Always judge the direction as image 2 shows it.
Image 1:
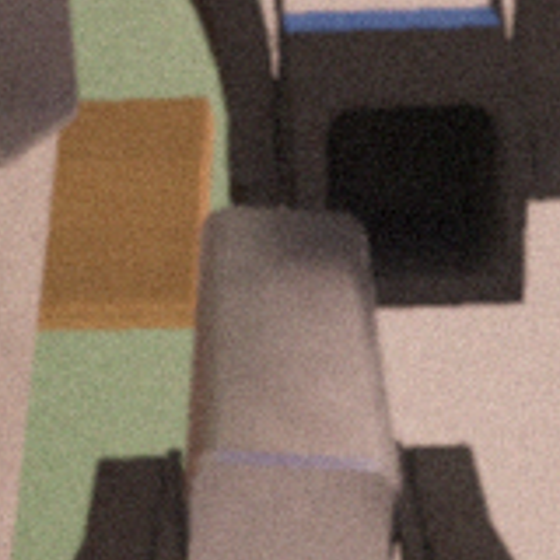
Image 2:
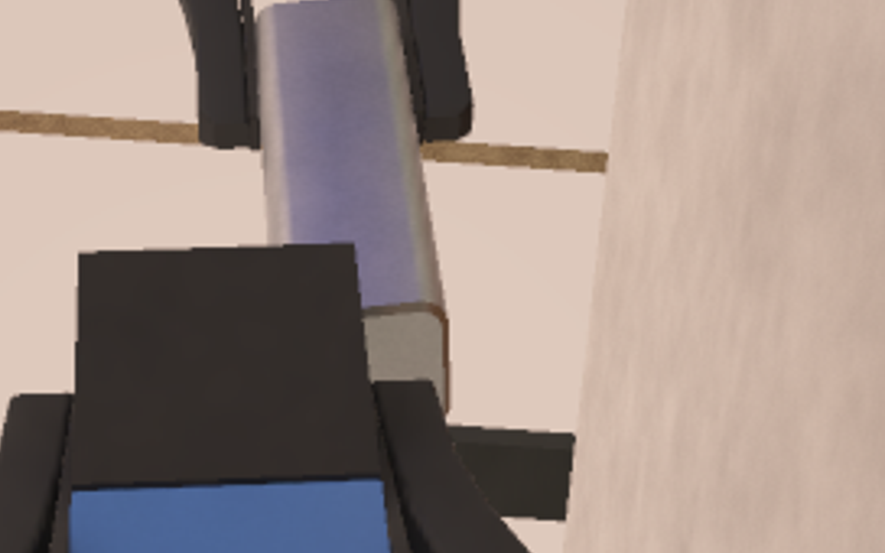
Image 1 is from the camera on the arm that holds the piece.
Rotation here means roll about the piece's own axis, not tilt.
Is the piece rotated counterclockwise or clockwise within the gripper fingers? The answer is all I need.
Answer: counterclockwise
